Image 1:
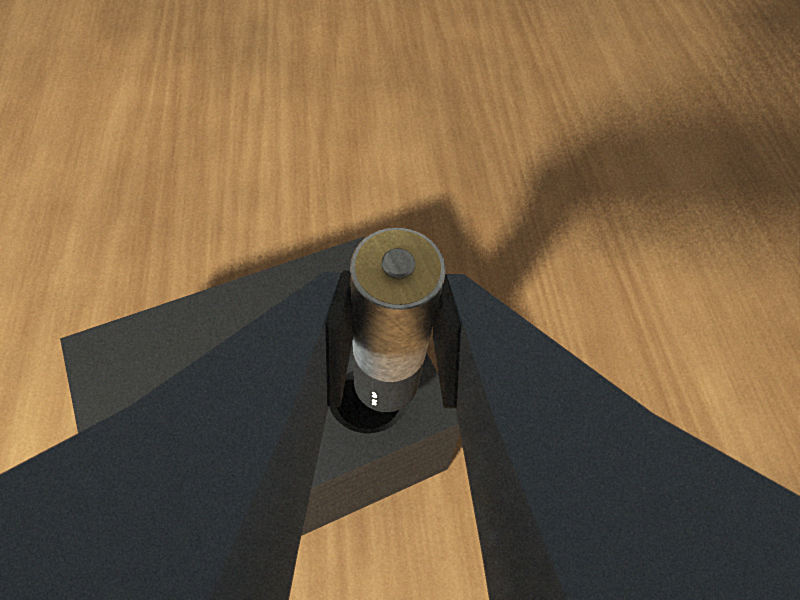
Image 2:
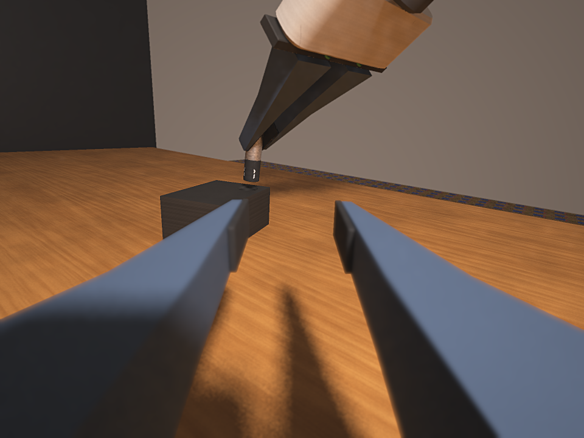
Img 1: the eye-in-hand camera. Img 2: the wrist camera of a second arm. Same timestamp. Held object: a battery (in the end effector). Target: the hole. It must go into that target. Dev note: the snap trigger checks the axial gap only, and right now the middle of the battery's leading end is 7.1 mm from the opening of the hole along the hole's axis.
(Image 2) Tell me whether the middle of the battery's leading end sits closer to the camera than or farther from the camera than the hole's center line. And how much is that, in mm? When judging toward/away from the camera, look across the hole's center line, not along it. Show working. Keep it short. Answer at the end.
Image 2: bottom at (251, 180), hole at (247, 188)
Image 1: bottom at (386, 381), hole at (368, 394)
Let g be the gap along the axis, d the offset away from image 2's camera, and s the offset to the right in image 2
s ≈ 3.1 mm
In image 2 it looks 7.4 mm out along the axis: 0.98 g + 0.21 d = 7.4
In image 1 it looks 4.0 mm across the axis (right is positive): 0.66 d + 0.75 s = 4.0
Solving: g = 7.0 mm, d = 2.5 mm
So: 2.5 mm farther
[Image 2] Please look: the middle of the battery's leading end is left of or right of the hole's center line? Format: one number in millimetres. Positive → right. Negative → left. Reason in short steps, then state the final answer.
Bottom at (251, 180), hole at (247, 188)
Gap along the axis ≈ 7.1 mm
Pushed straight in, it lands at (250, 187)
Its miss has a component of 3.5 px right
Scale that way ≈ 1.11 px/mm
Offset = 3.5 / 1.11 = 3.2 mm
So: 3.2
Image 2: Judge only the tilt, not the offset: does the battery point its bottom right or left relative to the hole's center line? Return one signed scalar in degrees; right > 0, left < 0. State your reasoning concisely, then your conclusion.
Bottom at (251, 180)
30 mm back along its center line: (254, 146)
If it were straight, that would be at (251, 146)
The difference has a component of 2.4 px right
At about 1.15 px/mm, that's 2.4 / 1.15 = 2.1 mm
Its top leans asin(2.1 / 30) = 4° that way, so its bottom points left
So: -4
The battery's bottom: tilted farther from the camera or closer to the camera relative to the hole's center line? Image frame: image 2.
farther
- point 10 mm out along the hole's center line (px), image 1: (367, 375)
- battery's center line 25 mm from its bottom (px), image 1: (390, 335)
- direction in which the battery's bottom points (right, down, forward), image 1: [-0.05, 0.46, 0.89]
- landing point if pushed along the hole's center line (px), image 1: (385, 394)
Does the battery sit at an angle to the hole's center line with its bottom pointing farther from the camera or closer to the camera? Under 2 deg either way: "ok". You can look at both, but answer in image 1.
farther
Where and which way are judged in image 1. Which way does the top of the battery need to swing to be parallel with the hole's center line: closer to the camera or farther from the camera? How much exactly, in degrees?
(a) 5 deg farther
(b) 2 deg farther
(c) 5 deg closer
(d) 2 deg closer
a
